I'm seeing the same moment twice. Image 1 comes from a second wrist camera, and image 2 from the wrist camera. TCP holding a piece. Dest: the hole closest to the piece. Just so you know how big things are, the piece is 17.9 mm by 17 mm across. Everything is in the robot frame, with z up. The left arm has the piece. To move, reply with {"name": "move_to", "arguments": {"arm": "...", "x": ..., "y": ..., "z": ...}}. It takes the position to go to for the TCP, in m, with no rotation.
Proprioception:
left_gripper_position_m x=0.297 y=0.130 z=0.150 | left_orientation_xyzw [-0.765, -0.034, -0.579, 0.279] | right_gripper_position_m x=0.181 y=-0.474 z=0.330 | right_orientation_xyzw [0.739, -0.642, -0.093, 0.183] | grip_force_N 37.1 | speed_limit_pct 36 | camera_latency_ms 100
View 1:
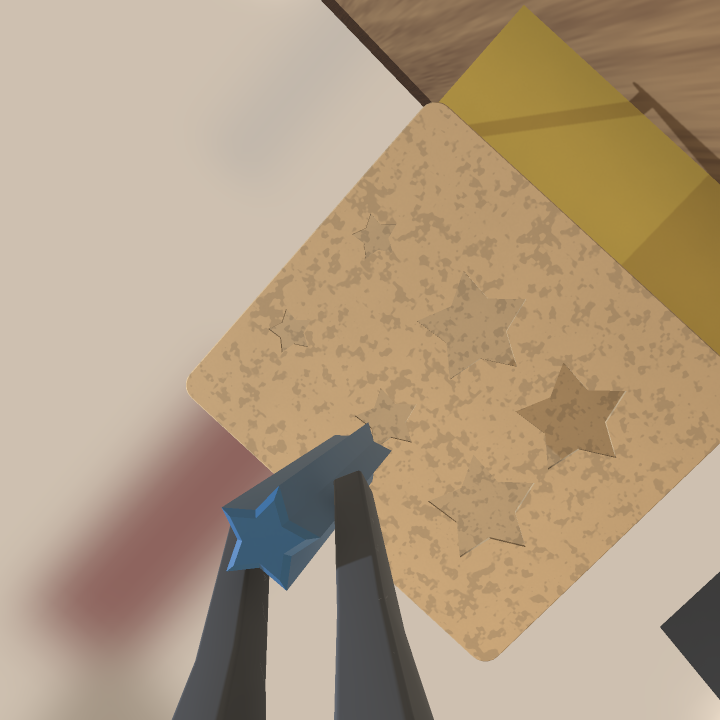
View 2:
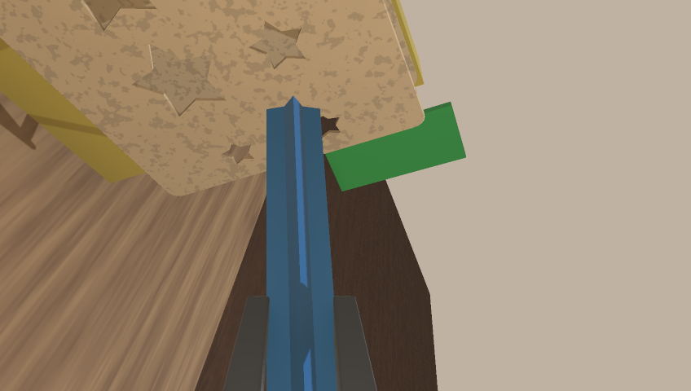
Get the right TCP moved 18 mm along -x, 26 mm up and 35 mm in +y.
{"name": "move_to", "arguments": {"arm": "right", "x": 0.163, "y": -0.439, "z": 0.356}}
